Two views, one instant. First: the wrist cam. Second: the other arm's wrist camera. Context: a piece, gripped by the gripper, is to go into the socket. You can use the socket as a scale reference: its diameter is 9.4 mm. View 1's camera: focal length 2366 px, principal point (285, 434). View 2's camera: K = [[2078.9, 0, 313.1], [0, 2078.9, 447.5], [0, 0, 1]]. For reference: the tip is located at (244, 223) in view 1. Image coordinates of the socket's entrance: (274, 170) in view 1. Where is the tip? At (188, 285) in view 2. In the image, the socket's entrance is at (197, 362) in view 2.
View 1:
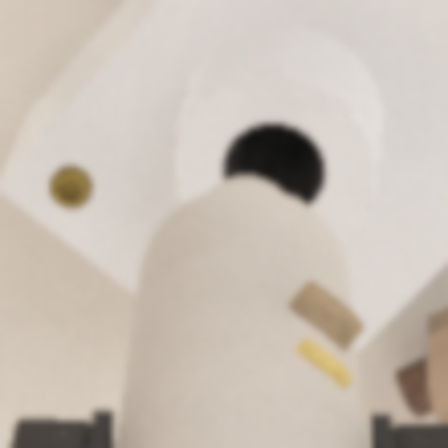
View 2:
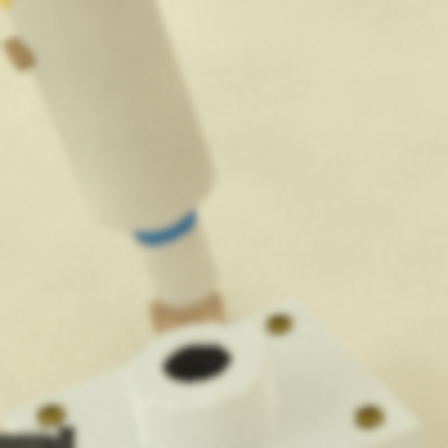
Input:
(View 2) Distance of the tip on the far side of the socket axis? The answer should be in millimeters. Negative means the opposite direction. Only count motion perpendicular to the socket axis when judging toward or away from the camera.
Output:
-1.7

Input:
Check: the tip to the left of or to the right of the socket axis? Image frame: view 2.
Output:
right

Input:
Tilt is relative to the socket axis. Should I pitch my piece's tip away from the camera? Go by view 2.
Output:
No.

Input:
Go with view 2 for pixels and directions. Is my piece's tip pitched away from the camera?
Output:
Yes.

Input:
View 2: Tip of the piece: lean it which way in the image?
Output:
Left

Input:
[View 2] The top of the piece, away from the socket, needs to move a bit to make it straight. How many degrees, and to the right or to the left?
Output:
7.8° to the right
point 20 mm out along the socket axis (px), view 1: (256, 265)
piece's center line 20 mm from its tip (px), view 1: (243, 301)
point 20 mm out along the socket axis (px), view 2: (173, 242)
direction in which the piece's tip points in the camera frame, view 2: [0.25, 0.71, 0.66]
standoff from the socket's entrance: 14.0 mm
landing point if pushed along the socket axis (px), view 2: (204, 368)
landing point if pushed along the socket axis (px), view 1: (257, 160)

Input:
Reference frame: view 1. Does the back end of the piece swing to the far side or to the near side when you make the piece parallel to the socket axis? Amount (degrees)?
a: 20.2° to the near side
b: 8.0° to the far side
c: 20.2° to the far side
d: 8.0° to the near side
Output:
b

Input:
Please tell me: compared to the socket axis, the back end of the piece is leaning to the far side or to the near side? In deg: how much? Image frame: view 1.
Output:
8.0° to the near side
